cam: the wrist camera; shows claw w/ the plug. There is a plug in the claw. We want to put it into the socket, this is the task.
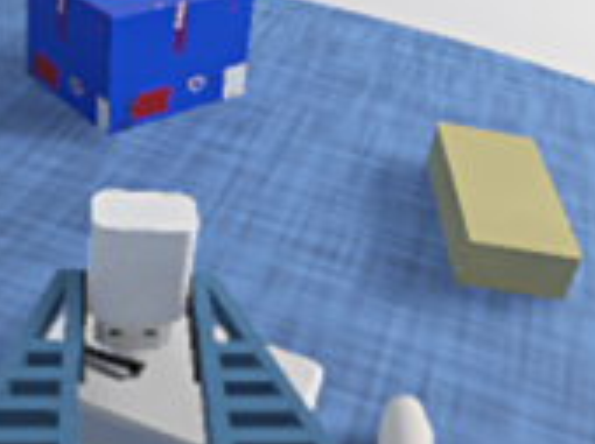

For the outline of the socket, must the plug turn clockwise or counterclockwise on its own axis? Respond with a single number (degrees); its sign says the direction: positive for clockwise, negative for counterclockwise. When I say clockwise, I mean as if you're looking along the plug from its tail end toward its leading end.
27
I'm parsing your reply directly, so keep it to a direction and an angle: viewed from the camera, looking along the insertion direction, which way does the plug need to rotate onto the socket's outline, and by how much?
clockwise 27°
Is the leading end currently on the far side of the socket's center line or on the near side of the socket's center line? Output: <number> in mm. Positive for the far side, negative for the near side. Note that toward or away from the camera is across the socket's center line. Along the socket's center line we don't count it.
2.9
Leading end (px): (130, 341)
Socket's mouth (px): (101, 360)
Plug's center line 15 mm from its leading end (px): (137, 279)
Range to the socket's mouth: 16.4 cm
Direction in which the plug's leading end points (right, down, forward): [-0.06, 0.74, 0.68]
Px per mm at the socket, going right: 5.5
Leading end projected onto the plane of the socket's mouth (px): (129, 350)
